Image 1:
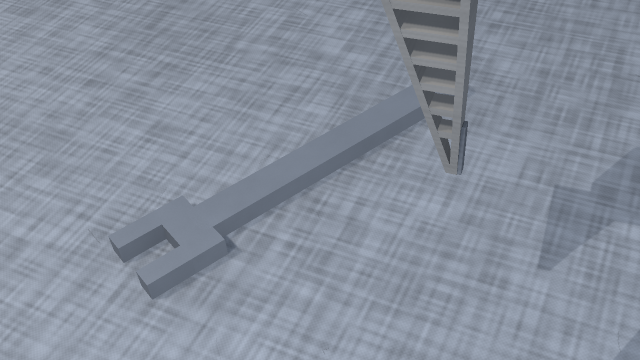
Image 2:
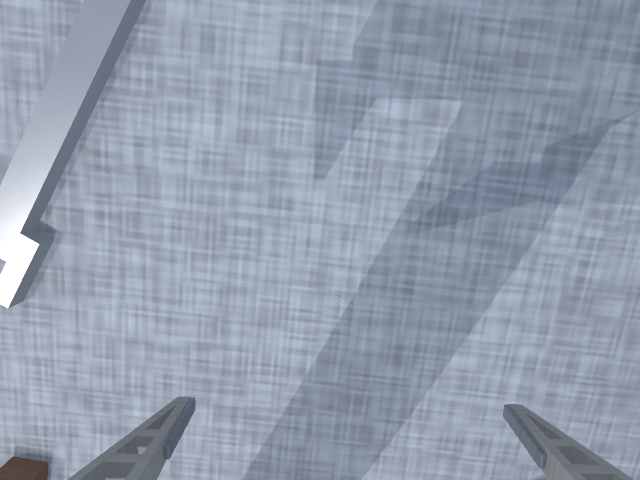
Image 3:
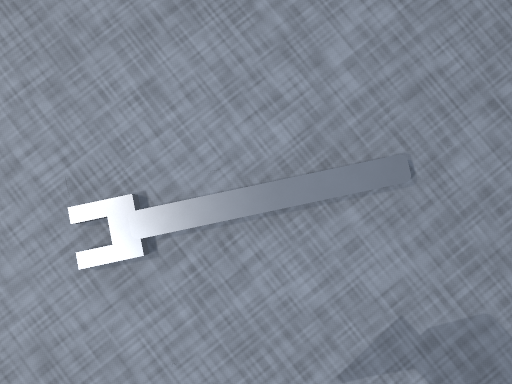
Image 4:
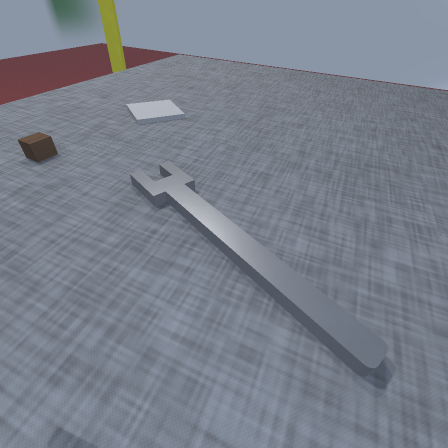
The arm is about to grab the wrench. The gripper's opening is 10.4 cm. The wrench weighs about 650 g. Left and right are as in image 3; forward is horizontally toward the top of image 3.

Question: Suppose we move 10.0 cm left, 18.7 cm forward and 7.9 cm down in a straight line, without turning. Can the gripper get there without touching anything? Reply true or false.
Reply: true
